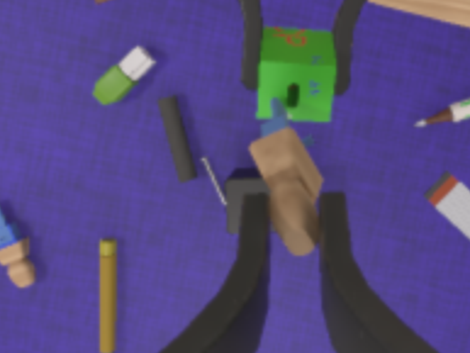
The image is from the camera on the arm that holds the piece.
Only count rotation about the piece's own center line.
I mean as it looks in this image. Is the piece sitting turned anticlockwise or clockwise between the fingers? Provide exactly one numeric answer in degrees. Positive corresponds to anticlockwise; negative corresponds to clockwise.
25
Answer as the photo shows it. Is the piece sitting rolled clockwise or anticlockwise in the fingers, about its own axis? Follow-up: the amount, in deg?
Anticlockwise, 25°
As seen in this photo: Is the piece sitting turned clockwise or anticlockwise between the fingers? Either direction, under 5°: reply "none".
Anticlockwise
